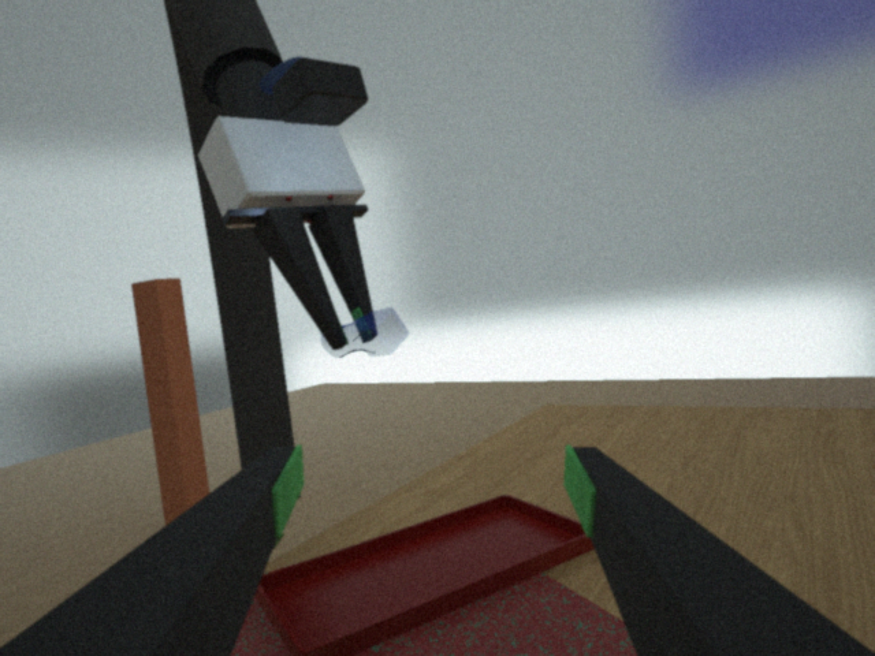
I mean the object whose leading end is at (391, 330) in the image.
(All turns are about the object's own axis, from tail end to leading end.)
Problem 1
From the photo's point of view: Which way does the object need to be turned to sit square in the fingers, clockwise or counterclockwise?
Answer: clockwise

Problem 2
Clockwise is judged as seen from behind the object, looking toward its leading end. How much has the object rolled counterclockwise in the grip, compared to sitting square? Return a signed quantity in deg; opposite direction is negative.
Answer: -28.5
